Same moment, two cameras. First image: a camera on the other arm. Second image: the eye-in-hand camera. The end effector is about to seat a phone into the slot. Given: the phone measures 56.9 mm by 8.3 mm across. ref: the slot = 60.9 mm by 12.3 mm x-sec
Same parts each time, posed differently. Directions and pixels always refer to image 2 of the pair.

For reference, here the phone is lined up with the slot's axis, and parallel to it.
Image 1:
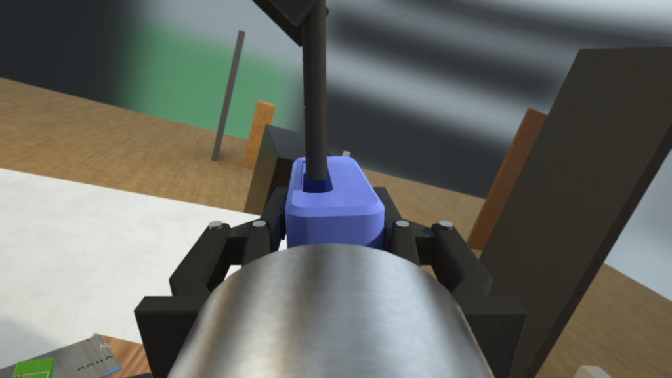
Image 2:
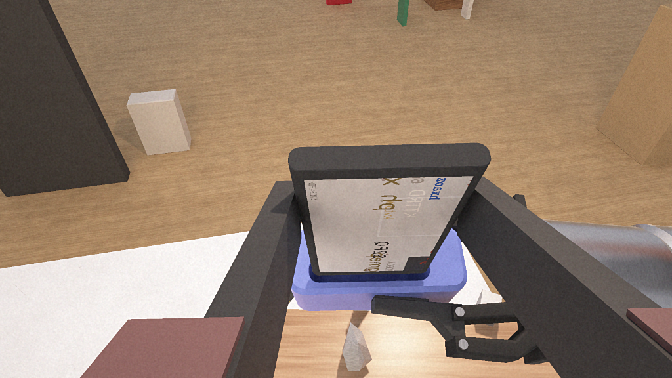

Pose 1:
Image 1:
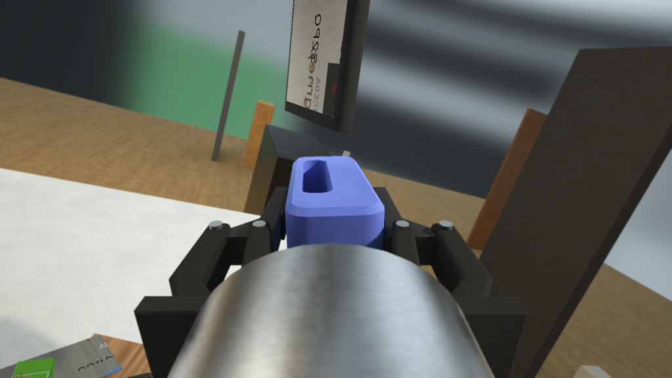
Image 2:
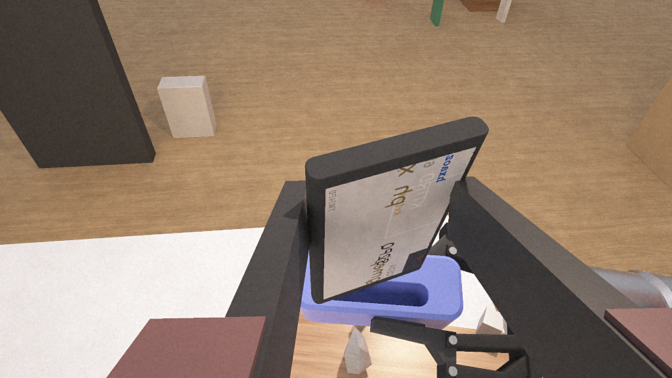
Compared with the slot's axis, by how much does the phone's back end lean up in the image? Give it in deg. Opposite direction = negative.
7
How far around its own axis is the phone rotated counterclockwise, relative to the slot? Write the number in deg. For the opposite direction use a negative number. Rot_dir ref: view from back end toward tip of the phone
25
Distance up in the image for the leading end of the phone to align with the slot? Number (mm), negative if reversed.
0
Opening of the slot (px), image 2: [371, 291]

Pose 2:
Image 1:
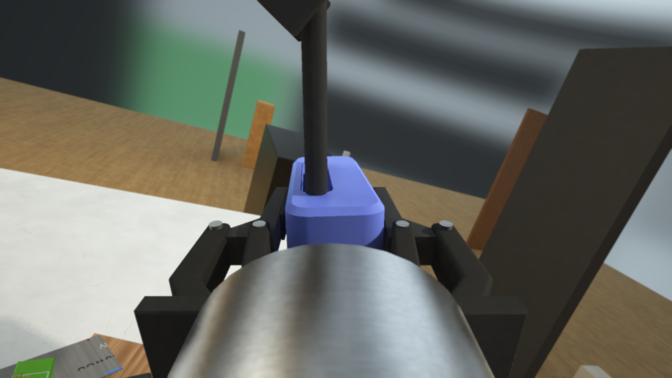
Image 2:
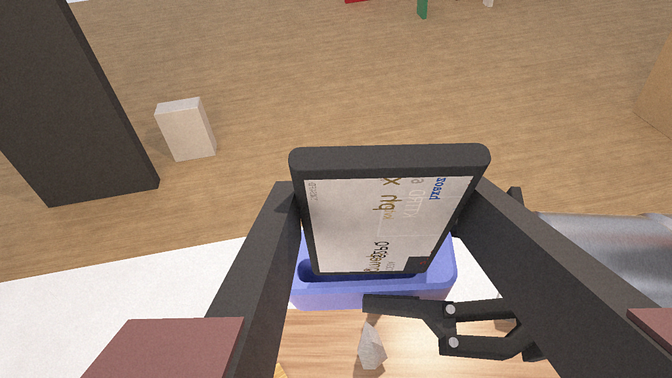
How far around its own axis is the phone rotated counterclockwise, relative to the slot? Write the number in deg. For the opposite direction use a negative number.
0
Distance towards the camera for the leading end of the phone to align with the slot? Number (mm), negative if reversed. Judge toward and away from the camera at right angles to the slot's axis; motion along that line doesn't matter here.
-1
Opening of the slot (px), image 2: [357, 268]
